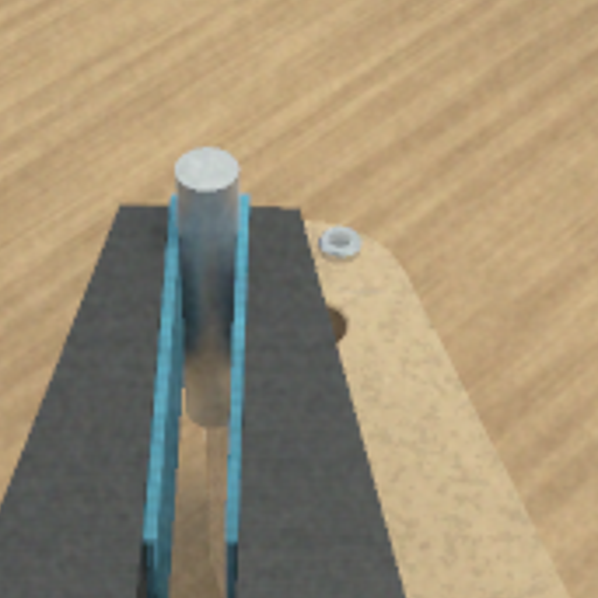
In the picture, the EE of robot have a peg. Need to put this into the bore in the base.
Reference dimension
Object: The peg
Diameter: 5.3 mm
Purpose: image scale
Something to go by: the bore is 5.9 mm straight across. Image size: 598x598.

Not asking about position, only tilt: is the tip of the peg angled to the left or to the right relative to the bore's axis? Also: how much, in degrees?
0°
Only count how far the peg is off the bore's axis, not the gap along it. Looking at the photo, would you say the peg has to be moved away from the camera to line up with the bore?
Yes
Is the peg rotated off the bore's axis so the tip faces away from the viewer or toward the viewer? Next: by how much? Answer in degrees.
0°
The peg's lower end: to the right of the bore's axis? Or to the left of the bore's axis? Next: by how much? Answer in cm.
Left, 1.0 cm
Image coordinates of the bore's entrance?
[317, 323]
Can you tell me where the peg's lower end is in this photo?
[212, 406]
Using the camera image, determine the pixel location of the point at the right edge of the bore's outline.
[346, 324]
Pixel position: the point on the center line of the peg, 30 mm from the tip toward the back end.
[207, 177]
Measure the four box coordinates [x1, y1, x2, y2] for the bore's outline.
[288, 302, 346, 345]
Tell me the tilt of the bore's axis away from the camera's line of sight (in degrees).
42°
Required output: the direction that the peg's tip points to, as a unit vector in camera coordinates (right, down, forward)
[-0.01, 0.70, 0.71]
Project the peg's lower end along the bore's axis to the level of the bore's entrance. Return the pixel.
[213, 414]
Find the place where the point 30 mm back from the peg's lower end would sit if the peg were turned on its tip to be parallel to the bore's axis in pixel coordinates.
[207, 177]
